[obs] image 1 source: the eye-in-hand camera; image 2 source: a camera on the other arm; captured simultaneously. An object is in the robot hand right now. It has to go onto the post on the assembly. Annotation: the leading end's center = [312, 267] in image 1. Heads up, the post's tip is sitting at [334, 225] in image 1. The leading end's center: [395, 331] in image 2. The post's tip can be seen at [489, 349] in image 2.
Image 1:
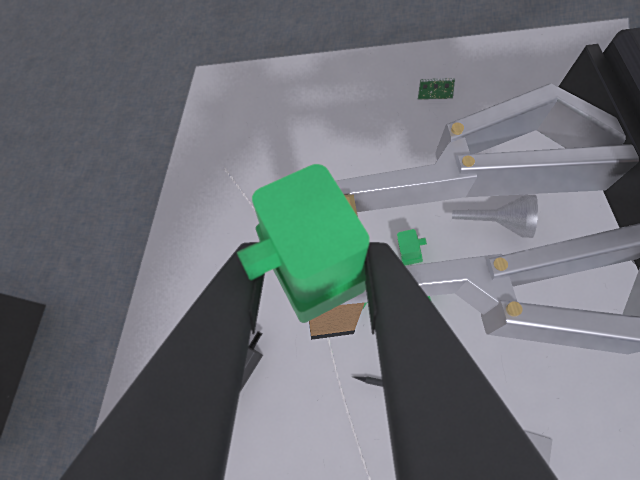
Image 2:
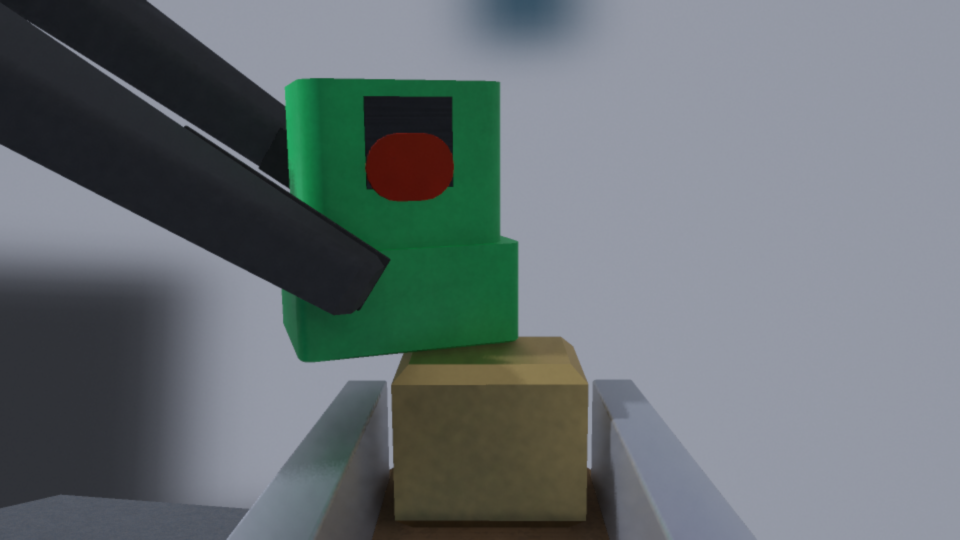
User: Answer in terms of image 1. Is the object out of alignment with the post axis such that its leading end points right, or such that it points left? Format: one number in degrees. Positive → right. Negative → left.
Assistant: 0
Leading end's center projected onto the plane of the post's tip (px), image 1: [312, 267]
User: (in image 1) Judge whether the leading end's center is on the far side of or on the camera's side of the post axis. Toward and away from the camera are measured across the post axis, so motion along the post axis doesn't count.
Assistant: Camera's side
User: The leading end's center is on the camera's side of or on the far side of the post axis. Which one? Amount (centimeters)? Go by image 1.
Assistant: 1.48 cm to the camera's side
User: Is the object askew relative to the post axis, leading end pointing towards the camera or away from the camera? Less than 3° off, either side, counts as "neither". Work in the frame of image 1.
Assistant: neither
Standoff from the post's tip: 0.01 cm
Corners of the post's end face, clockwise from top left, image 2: [418, 337], [560, 336], [570, 364], [408, 364]
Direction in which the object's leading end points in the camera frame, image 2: [0.01, 0.98, 0.18]
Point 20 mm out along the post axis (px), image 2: [488, 200]
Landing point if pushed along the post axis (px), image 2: [395, 332]
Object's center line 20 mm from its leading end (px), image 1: [310, 242]
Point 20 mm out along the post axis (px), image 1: [336, 196]
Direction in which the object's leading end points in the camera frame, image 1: [0.00, 0.38, 0.92]
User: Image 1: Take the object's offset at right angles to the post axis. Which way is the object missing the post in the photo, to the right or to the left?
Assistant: It's missing it to the left.
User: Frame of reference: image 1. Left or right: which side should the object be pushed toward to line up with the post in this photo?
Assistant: right
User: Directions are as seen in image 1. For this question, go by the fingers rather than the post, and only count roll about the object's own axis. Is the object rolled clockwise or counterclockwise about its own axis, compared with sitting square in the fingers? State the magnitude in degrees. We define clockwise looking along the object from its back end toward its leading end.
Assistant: 28° counterclockwise
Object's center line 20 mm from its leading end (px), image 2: [392, 194]
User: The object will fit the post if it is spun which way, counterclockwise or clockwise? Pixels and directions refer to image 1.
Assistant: clockwise
